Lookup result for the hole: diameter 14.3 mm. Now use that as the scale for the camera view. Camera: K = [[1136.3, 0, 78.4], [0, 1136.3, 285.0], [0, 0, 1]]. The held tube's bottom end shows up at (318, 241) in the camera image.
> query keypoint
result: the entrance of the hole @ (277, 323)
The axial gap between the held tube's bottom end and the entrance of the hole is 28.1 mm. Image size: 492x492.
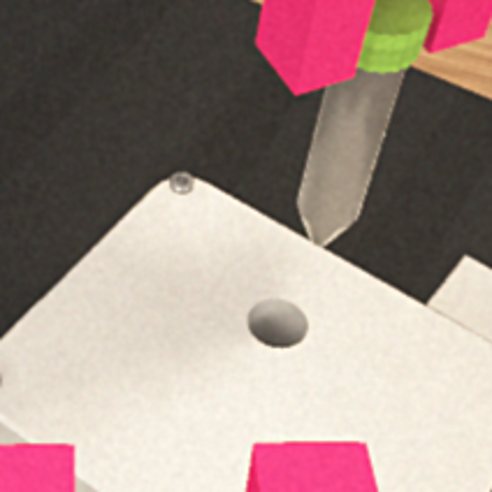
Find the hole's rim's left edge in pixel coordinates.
(247, 315)

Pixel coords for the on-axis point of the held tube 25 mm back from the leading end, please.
(341, 160)

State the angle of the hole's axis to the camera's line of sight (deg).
37

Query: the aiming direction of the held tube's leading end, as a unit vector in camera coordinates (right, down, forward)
[-0.01, 0.60, 0.80]

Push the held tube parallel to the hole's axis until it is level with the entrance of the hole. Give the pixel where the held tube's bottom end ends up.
(296, 317)

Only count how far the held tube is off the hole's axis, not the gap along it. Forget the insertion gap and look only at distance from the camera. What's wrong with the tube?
Too far from the camera.

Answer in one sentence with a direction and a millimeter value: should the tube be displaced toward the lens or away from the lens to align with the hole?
It should be displaced 3 mm toward the lens.

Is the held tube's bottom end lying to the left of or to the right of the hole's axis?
right

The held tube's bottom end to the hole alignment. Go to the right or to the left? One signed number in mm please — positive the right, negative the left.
-4
